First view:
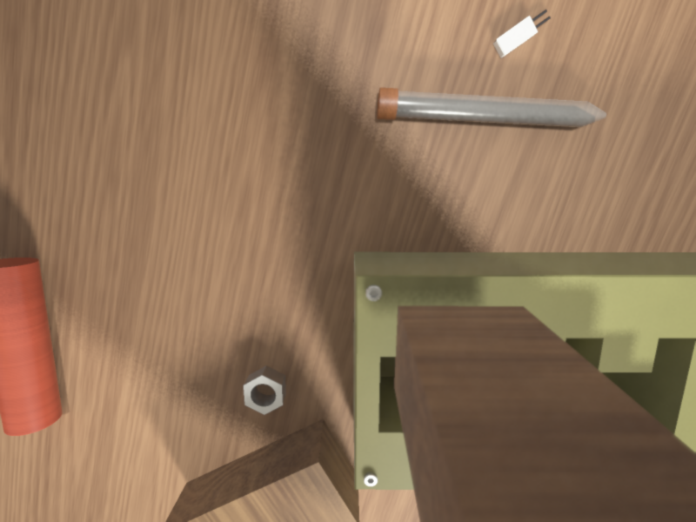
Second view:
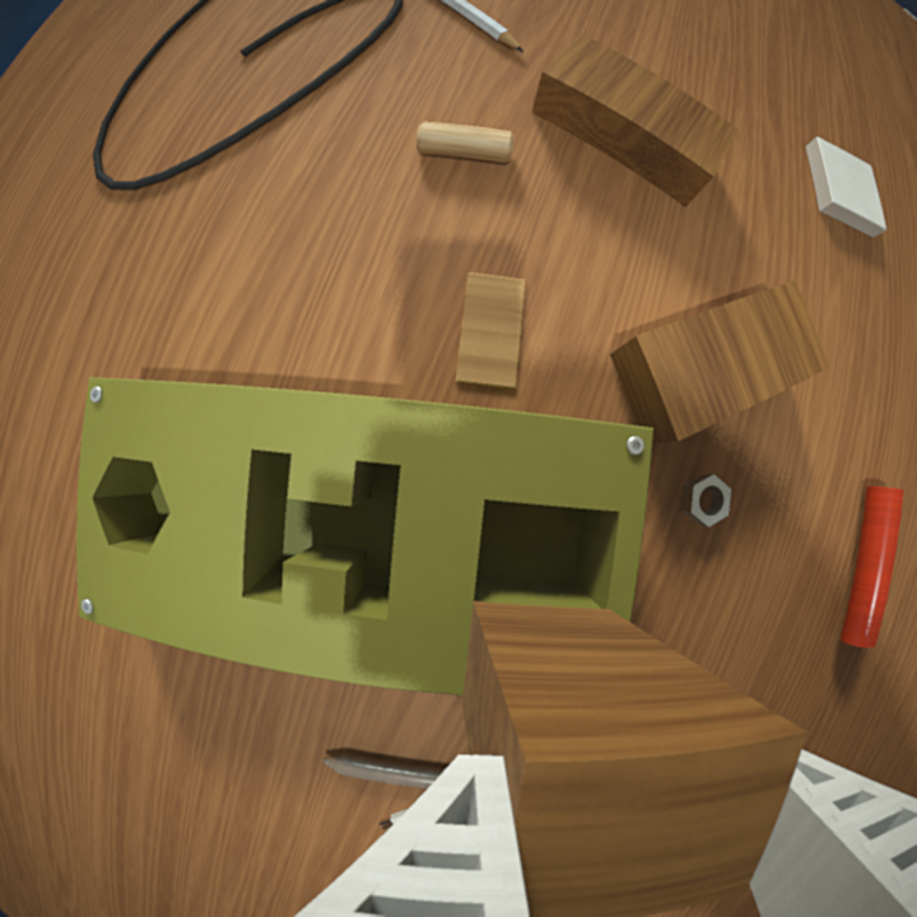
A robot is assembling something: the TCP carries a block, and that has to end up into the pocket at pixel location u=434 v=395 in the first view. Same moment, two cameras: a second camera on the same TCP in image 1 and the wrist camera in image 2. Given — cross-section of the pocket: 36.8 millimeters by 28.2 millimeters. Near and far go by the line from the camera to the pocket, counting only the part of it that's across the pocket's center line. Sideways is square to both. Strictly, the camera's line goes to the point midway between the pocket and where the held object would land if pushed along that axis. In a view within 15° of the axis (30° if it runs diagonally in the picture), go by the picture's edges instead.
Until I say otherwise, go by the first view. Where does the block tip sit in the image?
x=456, y=347
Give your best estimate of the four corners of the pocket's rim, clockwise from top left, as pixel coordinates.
x=380, y=356, x=494, y=356, x=487, y=433, x=378, y=432
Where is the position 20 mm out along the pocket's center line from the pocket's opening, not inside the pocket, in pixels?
x=452, y=438
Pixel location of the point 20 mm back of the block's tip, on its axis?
x=481, y=392
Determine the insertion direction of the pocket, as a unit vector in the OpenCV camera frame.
[0.00, -0.21, 0.98]
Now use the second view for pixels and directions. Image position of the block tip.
x=536, y=655
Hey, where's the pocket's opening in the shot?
x=547, y=558
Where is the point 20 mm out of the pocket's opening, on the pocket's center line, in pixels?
x=566, y=574
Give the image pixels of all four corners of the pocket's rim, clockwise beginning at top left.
x=484, y=499, x=619, y=511, x=605, y=612, x=472, y=605
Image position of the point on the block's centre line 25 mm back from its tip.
x=560, y=693
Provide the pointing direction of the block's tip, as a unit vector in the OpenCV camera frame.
[-0.04, 0.08, 1.00]
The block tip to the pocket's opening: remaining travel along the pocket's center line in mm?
11.6 mm
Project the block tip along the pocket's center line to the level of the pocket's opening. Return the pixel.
x=529, y=640
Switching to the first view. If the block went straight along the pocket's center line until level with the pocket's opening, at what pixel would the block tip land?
x=445, y=331
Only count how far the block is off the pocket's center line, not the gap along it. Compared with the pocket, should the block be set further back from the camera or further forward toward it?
Further back
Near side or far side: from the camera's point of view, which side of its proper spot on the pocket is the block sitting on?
Near side
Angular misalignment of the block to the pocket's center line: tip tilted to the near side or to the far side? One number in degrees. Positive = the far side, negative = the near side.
-3
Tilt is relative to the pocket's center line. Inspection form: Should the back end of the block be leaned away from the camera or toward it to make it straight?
The back end should be leaned 3° toward the camera.
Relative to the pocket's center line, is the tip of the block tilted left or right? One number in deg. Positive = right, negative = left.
2
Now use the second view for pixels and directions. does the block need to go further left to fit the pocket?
no
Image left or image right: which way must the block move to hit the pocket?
Image right
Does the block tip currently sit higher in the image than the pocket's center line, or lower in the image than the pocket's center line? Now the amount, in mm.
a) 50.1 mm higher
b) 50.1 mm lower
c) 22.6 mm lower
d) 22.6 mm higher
c
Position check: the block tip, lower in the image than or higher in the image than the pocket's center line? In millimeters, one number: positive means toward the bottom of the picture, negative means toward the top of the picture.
22.6
